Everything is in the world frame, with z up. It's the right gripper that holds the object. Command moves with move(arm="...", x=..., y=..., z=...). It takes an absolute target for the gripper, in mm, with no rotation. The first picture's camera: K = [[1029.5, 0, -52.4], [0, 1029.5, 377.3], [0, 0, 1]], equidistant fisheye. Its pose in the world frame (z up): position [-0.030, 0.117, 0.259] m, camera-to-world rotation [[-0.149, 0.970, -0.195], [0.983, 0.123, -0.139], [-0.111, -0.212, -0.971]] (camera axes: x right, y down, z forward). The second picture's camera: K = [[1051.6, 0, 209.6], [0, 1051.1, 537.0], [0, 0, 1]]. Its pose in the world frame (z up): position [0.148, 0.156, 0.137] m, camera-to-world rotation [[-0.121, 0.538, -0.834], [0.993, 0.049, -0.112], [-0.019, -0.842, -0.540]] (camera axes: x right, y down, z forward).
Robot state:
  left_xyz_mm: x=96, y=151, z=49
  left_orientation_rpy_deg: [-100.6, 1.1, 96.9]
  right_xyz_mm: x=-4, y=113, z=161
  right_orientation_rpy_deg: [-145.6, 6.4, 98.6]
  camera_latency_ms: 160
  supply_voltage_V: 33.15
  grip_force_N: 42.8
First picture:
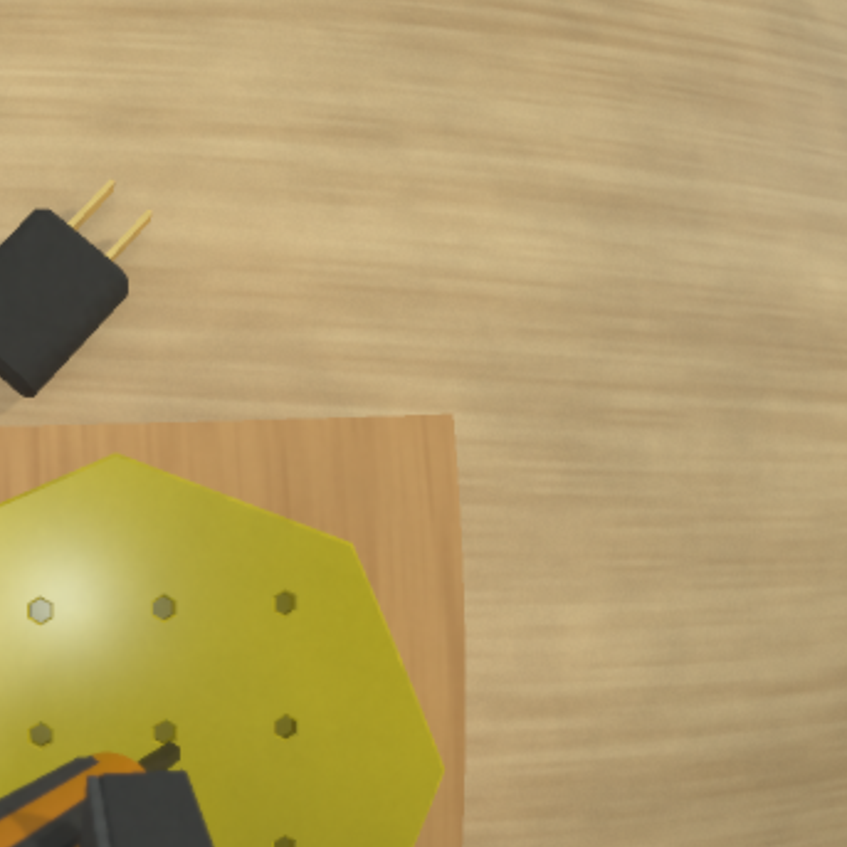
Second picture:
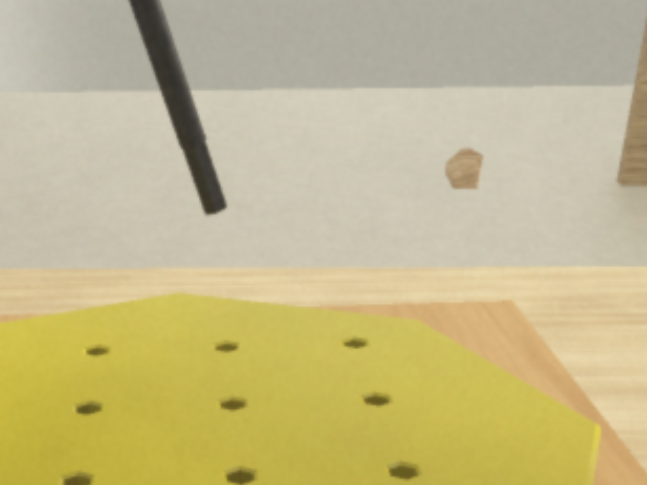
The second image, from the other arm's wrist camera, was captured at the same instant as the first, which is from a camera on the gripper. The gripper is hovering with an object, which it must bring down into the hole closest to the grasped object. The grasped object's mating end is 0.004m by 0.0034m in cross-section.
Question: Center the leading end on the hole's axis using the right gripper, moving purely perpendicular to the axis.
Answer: move(arm="right", x=-3, y=115, z=161)
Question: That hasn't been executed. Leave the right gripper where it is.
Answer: move(arm="right", x=-4, y=113, z=161)
